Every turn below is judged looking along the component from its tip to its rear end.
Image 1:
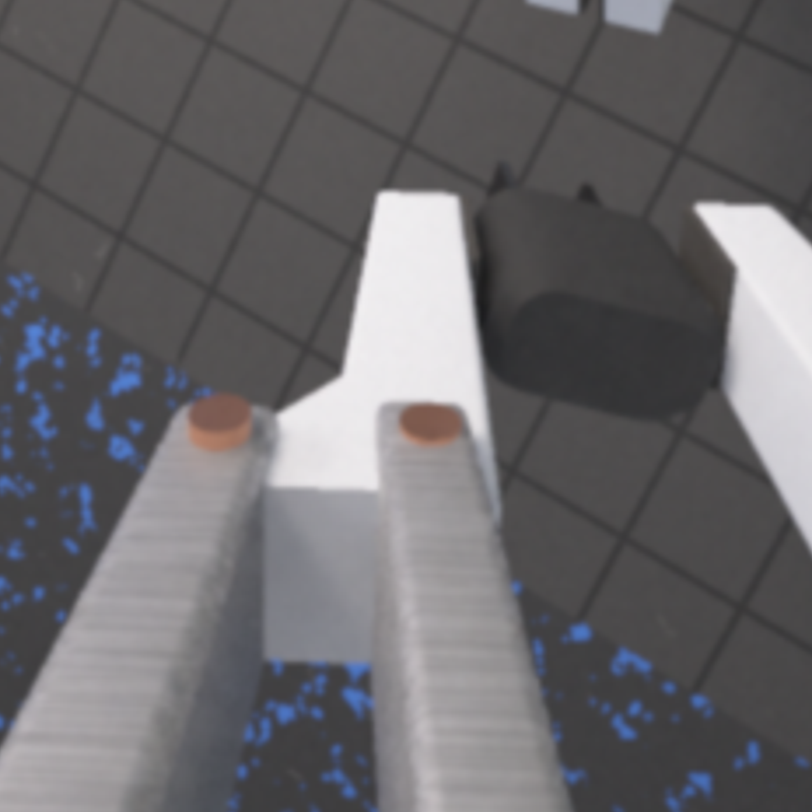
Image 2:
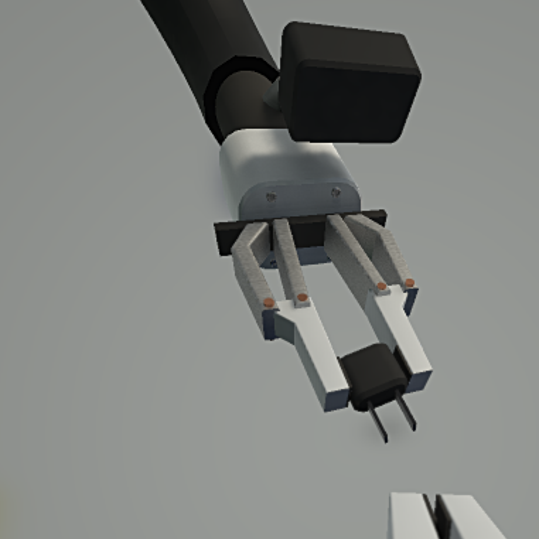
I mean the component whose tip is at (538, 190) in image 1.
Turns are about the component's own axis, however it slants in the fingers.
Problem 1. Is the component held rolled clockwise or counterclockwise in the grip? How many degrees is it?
15 degrees counterclockwise
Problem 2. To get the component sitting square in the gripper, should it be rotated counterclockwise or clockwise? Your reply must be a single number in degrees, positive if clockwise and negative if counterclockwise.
15
